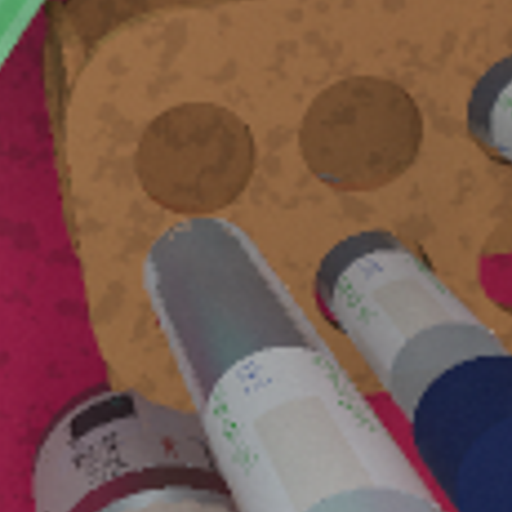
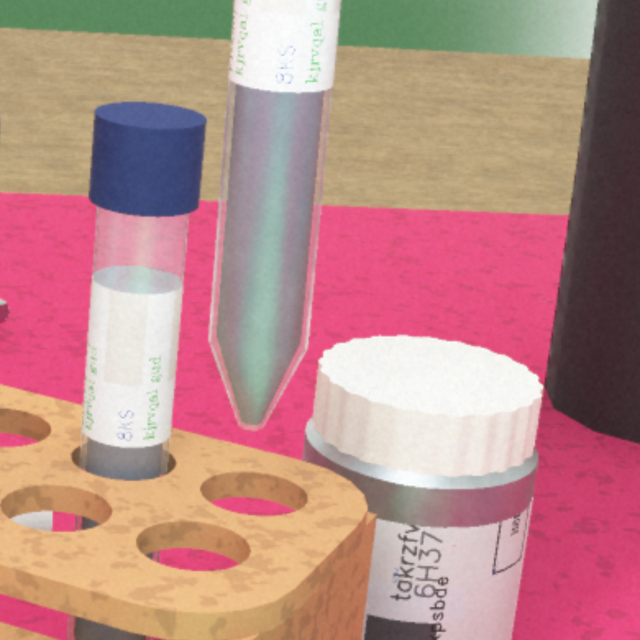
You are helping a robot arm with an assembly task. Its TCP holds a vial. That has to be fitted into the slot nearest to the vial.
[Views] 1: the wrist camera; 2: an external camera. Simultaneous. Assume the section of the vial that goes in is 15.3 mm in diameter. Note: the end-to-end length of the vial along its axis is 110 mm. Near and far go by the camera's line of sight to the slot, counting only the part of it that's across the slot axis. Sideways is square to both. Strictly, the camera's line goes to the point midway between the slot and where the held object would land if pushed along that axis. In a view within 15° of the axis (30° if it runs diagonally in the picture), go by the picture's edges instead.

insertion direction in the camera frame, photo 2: [-0.08, 0.94, 0.34]
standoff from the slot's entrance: 0.020 m
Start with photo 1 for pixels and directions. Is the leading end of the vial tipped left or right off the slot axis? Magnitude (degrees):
1 degree left
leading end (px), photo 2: (251, 425)
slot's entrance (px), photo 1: (195, 159)
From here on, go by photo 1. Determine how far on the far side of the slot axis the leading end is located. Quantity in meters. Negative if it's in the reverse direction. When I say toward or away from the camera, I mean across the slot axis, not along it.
0.003
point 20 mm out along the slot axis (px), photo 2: (204, 428)
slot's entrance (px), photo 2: (193, 545)
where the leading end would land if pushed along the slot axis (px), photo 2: (239, 543)
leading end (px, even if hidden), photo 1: (183, 238)
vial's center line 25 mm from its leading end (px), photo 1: (221, 305)
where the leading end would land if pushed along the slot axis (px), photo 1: (161, 194)
